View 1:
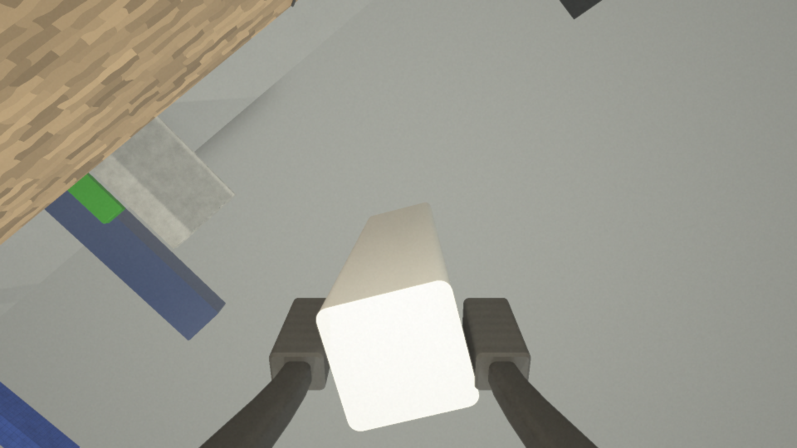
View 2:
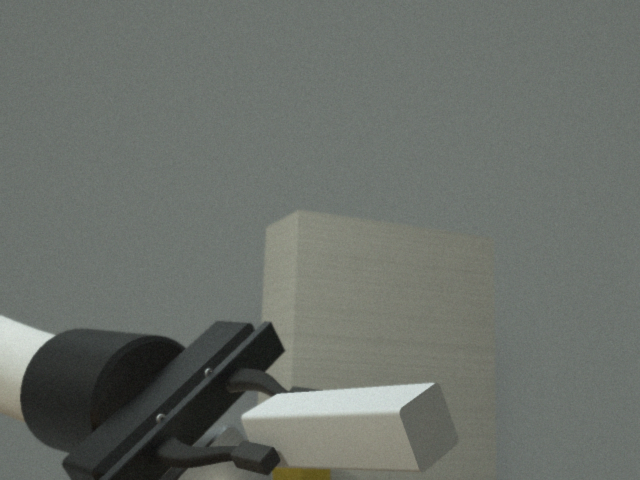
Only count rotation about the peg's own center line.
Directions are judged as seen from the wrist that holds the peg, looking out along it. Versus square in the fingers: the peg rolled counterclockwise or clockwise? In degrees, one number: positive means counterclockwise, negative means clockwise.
15
